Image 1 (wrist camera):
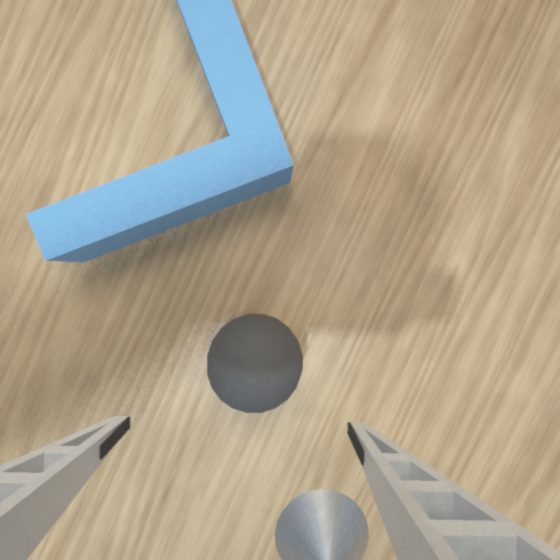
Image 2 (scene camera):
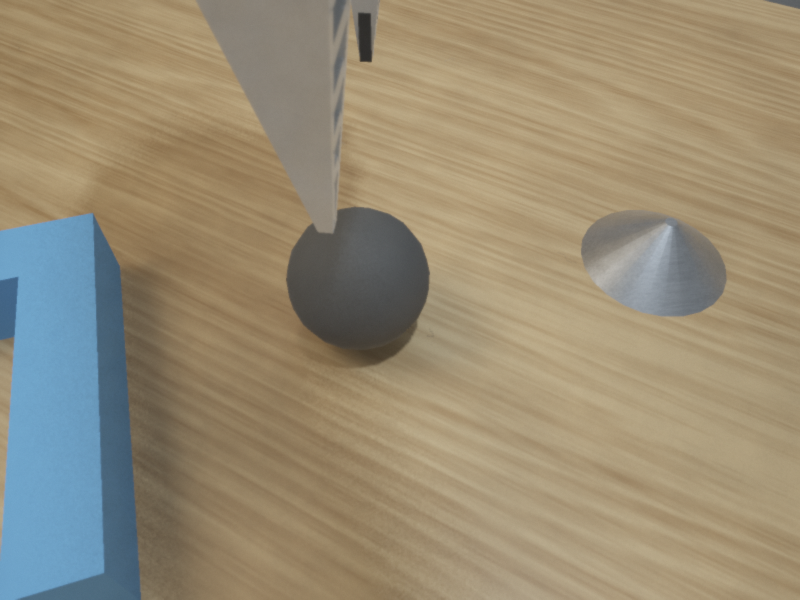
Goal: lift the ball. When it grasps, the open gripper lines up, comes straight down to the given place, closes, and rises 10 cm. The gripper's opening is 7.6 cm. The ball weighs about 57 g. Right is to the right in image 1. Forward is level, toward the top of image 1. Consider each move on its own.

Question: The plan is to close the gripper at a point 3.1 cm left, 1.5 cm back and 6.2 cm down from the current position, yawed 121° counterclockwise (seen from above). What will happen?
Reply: The fingers miss it, and close on air.

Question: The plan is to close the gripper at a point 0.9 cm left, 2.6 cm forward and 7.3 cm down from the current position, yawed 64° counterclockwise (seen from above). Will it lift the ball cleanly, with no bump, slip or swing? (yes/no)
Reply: no

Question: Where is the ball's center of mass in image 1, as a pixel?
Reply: [255, 361]

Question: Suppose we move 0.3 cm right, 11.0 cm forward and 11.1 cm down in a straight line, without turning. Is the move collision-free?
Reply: No

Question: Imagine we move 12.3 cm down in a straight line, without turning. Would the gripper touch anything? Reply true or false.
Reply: true

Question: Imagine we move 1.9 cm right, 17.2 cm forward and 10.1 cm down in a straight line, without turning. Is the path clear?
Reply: No.
